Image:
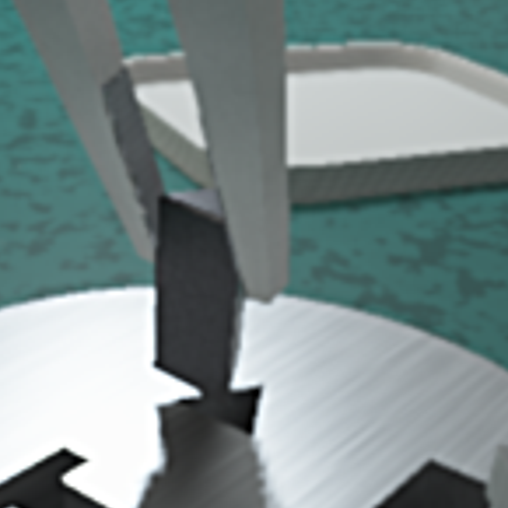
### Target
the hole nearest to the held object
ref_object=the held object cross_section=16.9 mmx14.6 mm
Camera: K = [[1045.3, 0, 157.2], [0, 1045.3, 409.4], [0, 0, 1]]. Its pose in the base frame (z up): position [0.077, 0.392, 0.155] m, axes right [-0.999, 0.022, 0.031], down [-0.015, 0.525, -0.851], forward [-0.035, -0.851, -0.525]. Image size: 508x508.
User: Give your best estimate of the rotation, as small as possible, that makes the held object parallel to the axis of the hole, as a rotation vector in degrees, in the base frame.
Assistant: [4, 0, 0]

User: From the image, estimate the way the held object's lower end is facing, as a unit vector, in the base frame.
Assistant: [0.00, -0.07, -1.00]

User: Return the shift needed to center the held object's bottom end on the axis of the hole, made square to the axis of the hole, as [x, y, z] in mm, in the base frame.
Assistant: [-4.0, 3.1, 0.0]

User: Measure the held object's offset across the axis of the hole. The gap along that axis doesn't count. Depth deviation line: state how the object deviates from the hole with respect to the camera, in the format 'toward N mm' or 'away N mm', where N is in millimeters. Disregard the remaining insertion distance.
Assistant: away 2.6 mm

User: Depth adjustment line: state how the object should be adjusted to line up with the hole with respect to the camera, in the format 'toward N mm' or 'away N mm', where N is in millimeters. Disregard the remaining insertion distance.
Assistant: toward 2.6 mm

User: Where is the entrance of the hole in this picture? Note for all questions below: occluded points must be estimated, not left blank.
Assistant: (229, 405)

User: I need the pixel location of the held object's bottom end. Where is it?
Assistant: (206, 378)

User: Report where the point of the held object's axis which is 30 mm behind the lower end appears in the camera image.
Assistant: (217, 220)

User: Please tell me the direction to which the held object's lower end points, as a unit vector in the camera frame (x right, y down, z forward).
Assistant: [-0.03, 0.81, 0.58]

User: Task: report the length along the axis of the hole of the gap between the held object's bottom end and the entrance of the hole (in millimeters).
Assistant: 3.5 mm

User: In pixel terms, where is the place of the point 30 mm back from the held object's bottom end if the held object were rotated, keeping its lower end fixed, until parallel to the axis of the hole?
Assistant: (216, 214)

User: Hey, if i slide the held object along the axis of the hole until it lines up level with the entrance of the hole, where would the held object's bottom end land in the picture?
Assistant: (205, 396)

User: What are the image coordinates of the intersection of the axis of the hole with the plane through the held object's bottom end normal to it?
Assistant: (230, 388)
